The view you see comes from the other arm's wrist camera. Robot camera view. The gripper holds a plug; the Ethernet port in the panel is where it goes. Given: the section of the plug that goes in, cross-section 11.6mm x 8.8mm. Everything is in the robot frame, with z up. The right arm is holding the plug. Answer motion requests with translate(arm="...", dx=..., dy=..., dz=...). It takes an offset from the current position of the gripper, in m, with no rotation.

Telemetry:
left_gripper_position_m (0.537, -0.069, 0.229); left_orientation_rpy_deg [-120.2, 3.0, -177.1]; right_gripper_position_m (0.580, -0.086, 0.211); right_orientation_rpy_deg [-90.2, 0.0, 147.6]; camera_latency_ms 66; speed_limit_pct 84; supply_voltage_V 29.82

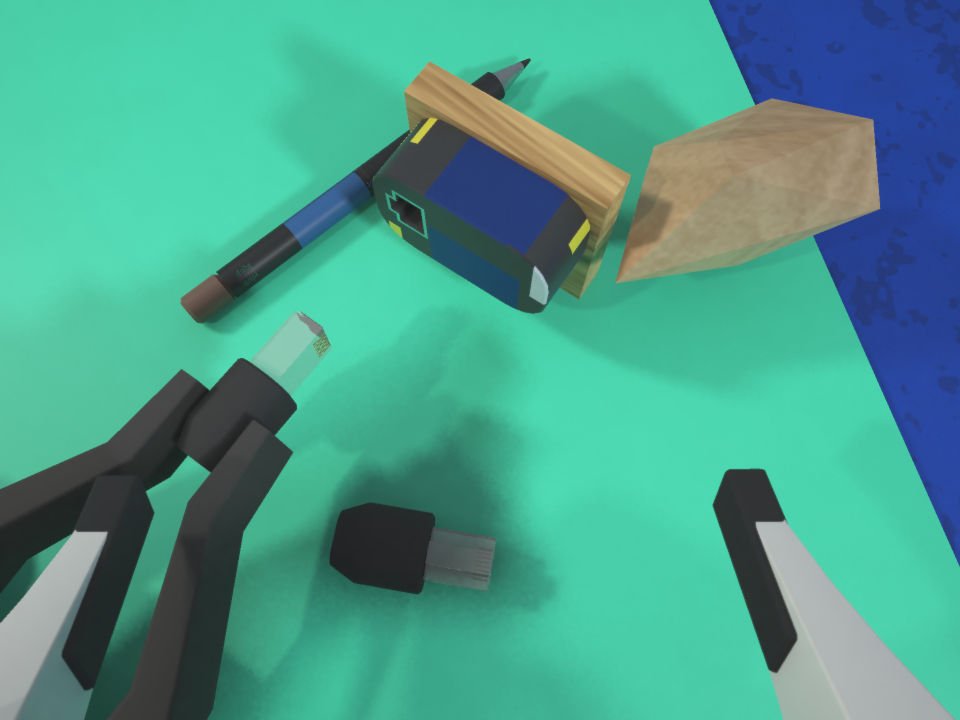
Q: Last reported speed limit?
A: 84%
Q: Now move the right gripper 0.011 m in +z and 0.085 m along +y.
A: translate(arm="right", dx=0.000, dy=0.085, dz=0.011)
